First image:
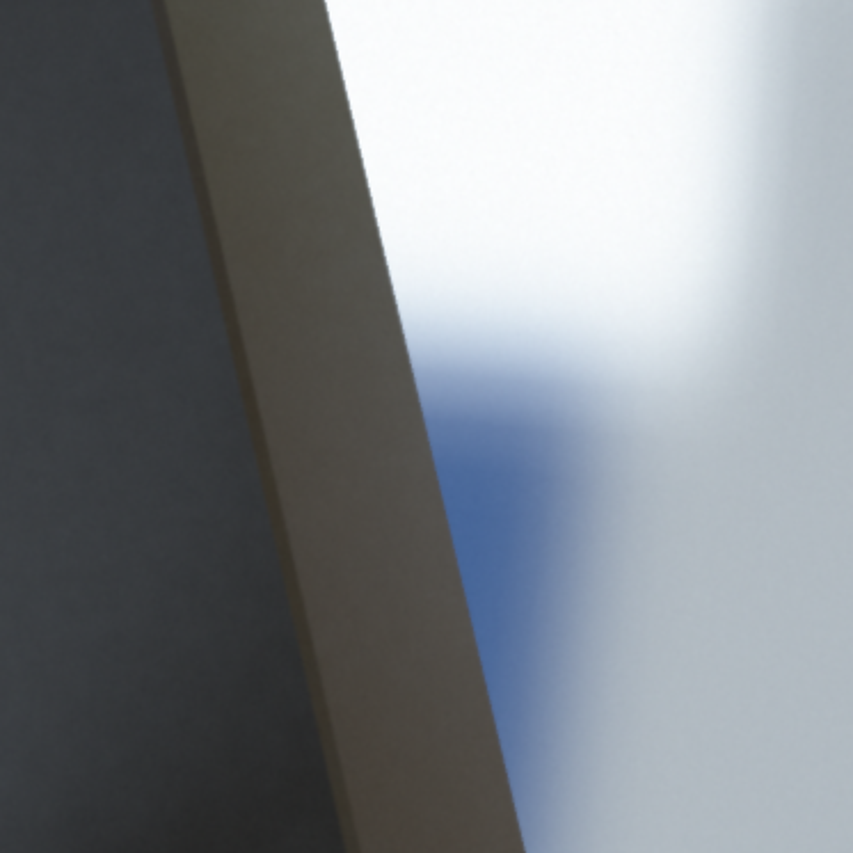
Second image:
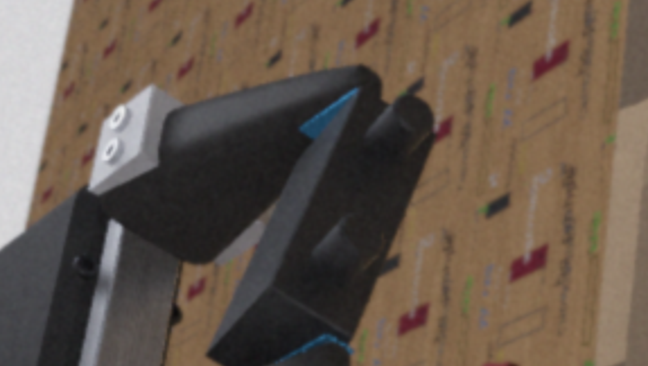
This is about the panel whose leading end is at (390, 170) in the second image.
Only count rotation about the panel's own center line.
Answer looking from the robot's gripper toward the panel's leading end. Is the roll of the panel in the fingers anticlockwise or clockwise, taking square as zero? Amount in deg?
anticlockwise, 13.5°
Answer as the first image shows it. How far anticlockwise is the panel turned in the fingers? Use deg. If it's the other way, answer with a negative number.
13.5
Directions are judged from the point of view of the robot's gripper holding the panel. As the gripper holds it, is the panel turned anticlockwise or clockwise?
anticlockwise
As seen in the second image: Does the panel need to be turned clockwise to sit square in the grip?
no
